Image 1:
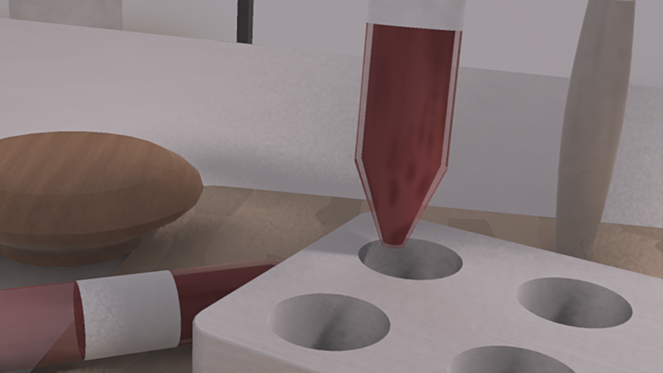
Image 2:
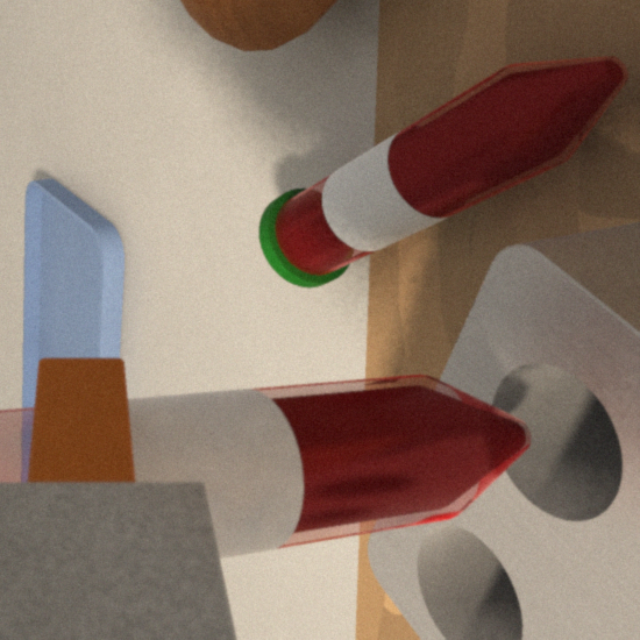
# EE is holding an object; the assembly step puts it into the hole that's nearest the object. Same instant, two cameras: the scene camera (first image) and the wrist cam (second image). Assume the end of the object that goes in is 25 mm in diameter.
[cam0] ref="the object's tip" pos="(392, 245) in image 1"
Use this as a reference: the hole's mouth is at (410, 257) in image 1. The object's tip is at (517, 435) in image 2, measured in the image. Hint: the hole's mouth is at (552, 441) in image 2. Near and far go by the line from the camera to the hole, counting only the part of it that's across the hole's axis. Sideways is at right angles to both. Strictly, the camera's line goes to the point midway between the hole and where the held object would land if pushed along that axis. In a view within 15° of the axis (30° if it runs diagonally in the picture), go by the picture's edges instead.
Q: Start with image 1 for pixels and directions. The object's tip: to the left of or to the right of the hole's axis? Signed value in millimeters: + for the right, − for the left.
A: -5.0

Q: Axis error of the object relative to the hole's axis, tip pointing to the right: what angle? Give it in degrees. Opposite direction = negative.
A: -1

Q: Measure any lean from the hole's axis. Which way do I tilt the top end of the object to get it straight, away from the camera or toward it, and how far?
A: Toward the camera, 8 degrees
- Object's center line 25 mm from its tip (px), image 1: (401, 154)
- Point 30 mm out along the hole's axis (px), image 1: (420, 152)
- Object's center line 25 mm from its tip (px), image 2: (414, 448)
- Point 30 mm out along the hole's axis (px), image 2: (423, 479)
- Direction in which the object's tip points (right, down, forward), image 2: [0.90, 0.00, 0.44]
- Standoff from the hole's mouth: 3.2 mm
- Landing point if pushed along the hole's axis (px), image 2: (529, 431)
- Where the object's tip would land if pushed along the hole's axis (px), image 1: (391, 256)
